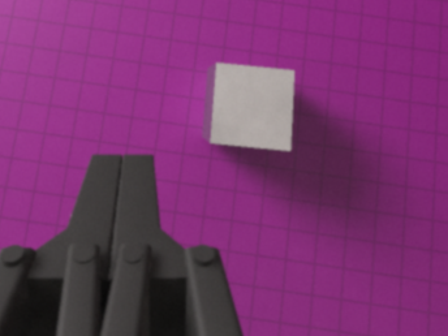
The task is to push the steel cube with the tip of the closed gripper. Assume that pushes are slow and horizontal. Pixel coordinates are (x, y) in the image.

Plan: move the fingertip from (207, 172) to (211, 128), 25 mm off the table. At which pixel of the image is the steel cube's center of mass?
(245, 105)

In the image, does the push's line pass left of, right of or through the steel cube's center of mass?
Left of it

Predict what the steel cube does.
It slides, and turns clockwise by about 15° (seen from above).
